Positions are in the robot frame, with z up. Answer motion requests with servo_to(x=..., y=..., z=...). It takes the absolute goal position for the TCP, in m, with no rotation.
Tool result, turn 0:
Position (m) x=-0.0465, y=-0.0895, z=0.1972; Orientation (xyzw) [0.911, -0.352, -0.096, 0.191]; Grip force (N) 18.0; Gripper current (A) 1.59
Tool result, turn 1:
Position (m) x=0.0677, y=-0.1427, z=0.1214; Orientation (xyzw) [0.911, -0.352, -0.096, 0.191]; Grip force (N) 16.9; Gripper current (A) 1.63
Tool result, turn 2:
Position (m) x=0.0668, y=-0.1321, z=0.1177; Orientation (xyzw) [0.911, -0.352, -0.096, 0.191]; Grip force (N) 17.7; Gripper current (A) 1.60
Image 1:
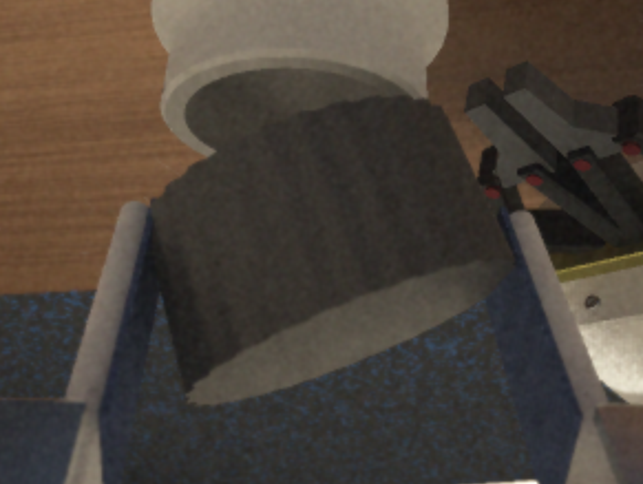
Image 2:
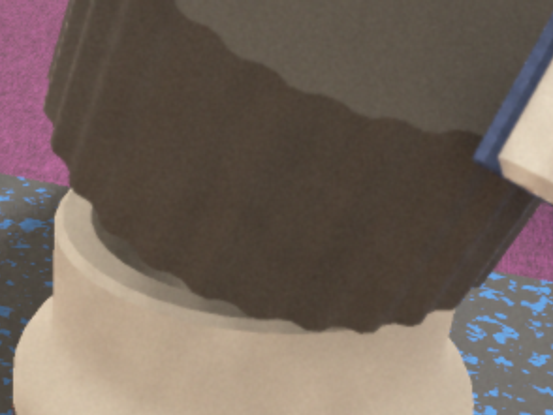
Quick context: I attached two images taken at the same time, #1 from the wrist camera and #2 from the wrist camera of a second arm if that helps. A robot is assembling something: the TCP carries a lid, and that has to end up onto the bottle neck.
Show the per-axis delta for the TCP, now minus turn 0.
x=0.1133, y=-0.0426, z=-0.0795
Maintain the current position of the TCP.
servo_to(x=0.0668, y=-0.1321, z=0.1177)
